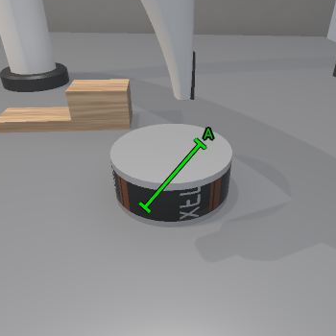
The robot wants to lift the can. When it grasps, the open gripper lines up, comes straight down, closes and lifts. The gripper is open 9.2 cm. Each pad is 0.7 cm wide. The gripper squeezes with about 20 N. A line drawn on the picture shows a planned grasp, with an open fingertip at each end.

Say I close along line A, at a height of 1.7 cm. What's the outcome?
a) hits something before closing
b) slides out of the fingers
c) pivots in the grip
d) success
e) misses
d
